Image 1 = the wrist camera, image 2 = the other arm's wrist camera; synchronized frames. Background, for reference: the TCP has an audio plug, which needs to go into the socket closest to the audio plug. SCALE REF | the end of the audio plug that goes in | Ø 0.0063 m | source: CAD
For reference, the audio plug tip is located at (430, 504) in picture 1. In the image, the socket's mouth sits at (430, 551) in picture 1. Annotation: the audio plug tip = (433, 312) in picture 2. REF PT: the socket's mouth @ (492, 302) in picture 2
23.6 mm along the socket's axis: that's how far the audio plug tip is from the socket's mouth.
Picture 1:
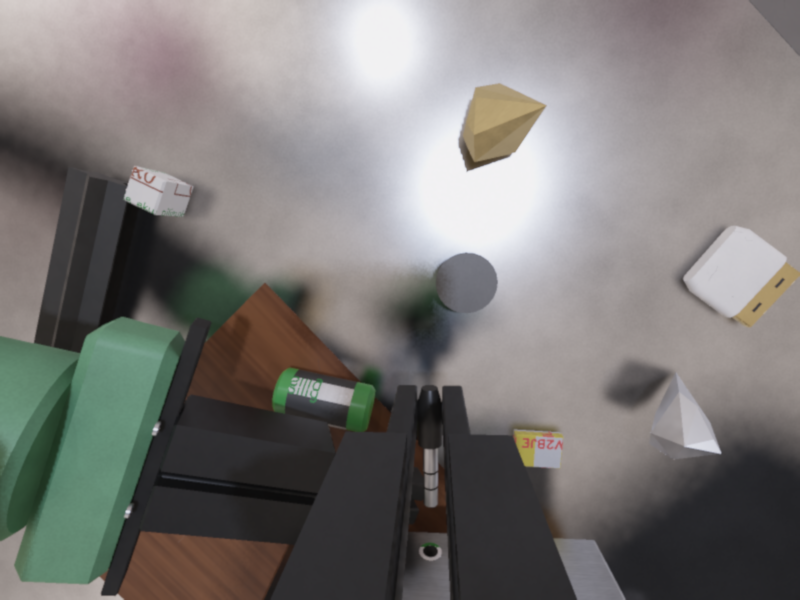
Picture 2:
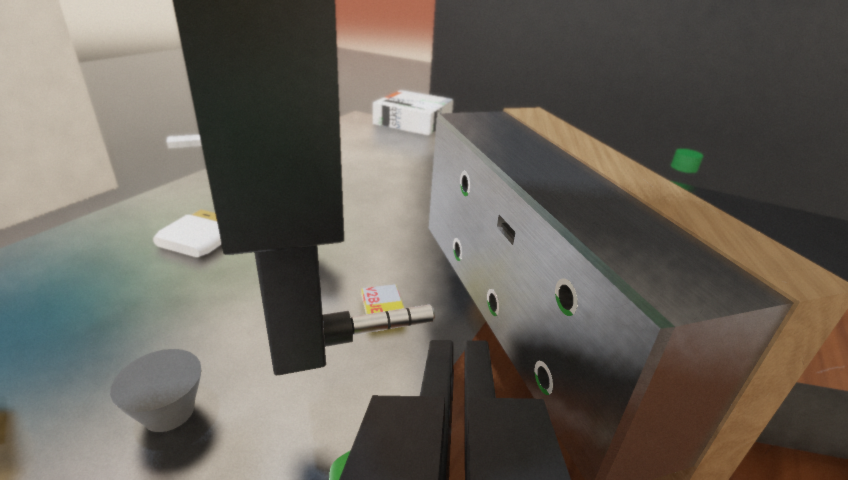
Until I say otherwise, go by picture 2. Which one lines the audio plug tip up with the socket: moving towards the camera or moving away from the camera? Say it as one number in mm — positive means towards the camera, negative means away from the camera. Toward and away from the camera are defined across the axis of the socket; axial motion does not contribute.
+0.7
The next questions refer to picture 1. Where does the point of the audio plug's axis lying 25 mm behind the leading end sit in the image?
(430, 453)
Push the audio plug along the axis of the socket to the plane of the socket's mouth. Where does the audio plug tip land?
(431, 550)
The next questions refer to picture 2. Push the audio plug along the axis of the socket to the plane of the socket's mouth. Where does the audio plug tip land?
(492, 303)
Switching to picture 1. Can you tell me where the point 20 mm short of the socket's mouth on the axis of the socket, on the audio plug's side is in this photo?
(430, 512)
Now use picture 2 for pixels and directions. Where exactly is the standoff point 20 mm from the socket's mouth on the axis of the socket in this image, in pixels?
(442, 310)
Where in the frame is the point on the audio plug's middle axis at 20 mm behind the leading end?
(378, 321)
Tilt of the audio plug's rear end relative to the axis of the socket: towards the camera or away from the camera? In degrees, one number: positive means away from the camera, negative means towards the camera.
0
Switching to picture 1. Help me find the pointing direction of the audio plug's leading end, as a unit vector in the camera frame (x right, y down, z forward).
[0.02, 0.99, 0.16]
